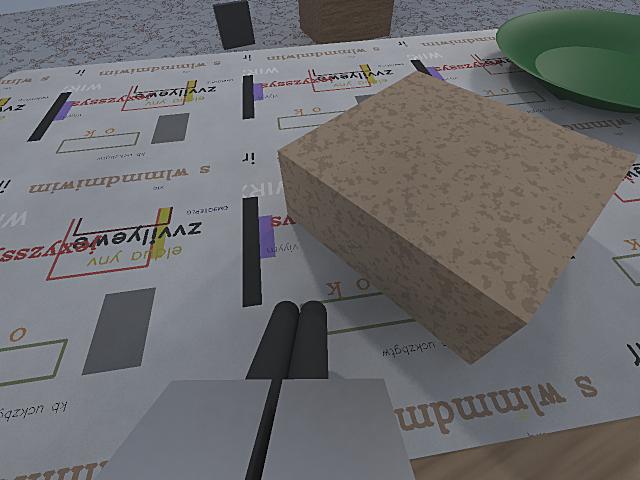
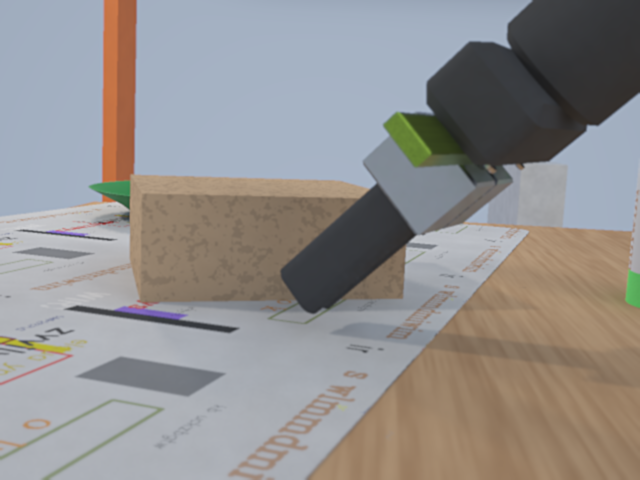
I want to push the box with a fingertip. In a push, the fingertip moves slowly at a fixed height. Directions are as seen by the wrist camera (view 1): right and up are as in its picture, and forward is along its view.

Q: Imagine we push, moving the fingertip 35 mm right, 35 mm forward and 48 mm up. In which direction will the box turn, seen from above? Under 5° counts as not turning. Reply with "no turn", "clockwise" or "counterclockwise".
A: clockwise

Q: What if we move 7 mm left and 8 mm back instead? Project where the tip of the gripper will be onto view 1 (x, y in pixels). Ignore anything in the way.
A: (280, 330)

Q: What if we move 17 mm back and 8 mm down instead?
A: (297, 363)

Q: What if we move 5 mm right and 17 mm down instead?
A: (312, 369)

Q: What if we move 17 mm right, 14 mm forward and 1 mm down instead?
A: (340, 317)
